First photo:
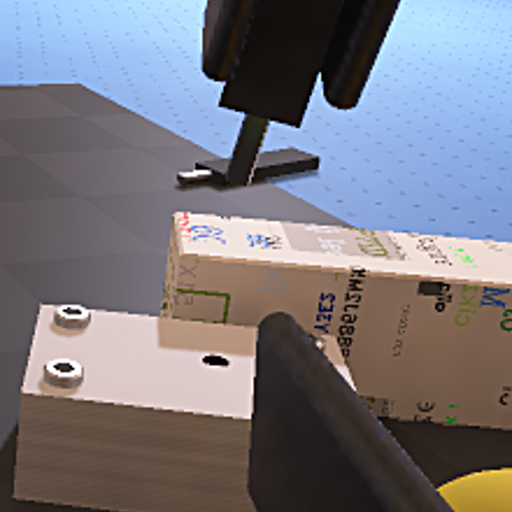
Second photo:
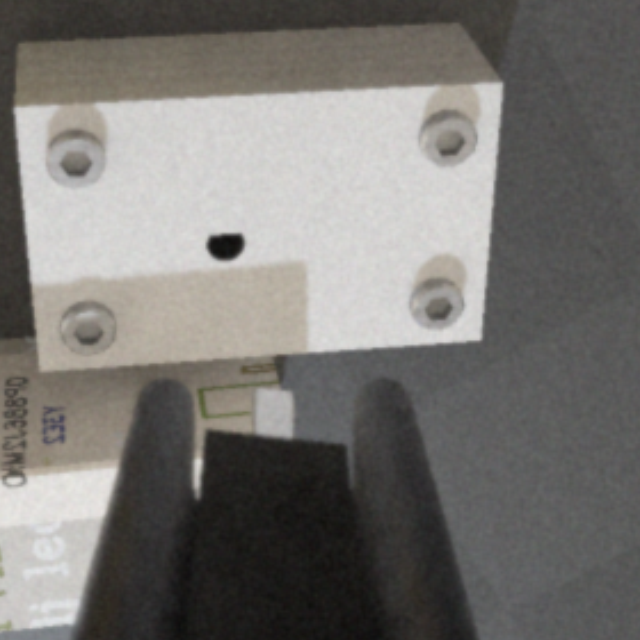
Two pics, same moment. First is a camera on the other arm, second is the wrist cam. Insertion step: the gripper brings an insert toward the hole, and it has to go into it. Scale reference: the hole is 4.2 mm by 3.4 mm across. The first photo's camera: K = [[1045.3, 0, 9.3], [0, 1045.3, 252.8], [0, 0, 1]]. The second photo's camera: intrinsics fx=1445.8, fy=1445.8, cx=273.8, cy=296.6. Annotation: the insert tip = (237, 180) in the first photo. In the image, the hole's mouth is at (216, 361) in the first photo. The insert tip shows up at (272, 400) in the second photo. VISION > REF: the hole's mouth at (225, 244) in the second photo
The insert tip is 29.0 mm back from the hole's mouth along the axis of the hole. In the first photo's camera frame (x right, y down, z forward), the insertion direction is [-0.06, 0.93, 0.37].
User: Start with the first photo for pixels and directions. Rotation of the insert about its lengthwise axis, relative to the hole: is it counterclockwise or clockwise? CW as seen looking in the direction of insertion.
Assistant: Clockwise

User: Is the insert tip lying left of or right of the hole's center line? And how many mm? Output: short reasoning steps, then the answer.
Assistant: Tip at (237, 180), hole at (216, 361)
Gap along the axis ≈ 29.0 mm
Pushed straight in, it lands at (209, 360)
Its miss has a component of 6.5 px left
Scale that way ≈ 6.66 px/mm
Offset = 6.5 / 6.66 = 1.0 mm
Final answer: Left, 1.0 mm

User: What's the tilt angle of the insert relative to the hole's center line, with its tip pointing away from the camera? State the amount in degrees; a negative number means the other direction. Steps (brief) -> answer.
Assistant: If it were straight, the insert would be seen about 73° from end-on
It's seen about 65° from end-on
Its tail end leans 73 - 65 = 8° toward the camera, so its tip points away from the camera
Final answer: 8

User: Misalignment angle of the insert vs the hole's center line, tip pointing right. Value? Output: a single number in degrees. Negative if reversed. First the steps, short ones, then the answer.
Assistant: Tip at (237, 180)
20 mm back along its center line: (279, 50)
If it were straight, that would be at (258, 41)
The difference has a component of 22.5 px right
At about 7.6 px/mm, that's 22.5 / 7.6 = 3.0 mm
Its tail end leans asin(3.0 / 20) = 9° that way, so its tip points left
Final answer: -9

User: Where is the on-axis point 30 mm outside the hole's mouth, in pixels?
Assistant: (245, 175)

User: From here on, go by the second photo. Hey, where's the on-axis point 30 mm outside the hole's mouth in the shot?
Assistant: (262, 407)

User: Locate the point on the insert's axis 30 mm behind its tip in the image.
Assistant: (273, 589)

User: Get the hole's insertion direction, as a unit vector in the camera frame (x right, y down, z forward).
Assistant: [-0.13, -0.50, 0.86]

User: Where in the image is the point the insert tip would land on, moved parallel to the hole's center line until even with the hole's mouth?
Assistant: (235, 244)
